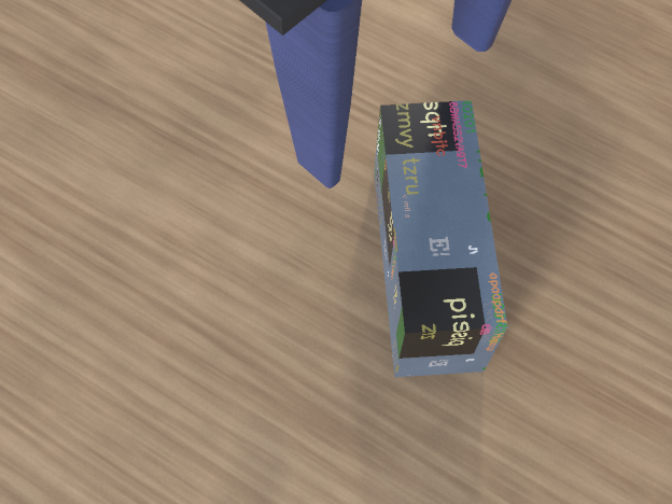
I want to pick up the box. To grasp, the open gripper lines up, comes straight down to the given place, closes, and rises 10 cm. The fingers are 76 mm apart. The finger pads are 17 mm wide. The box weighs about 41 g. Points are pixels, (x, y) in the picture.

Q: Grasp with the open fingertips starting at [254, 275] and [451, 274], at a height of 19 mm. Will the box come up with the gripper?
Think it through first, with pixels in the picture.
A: Way in: a finger hits the box at [466, 255].
Answer: No.
